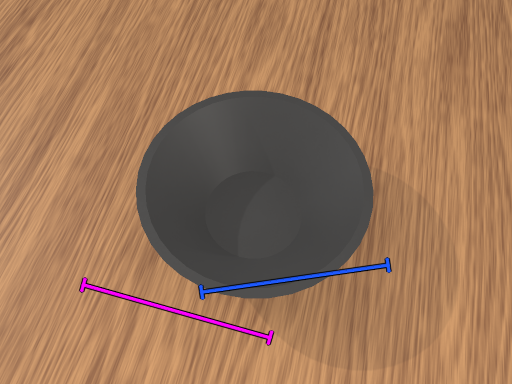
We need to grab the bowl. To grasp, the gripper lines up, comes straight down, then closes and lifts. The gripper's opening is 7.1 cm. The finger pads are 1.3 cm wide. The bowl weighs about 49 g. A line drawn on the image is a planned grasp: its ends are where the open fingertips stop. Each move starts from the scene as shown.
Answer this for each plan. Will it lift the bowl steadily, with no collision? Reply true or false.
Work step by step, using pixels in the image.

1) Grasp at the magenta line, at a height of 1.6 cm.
Open fingertips: (83, 284) and (269, 337)
Way in: clear.
The fingers overlap it by 1.6 cm from their tips.
They only catch its edge, so the first finger pushes it aside.
Answer: false

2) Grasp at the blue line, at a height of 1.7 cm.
Open fingertips: (201, 292) and (388, 265)
Way in: a finger hits the bowl at (187, 267).
Answer: false
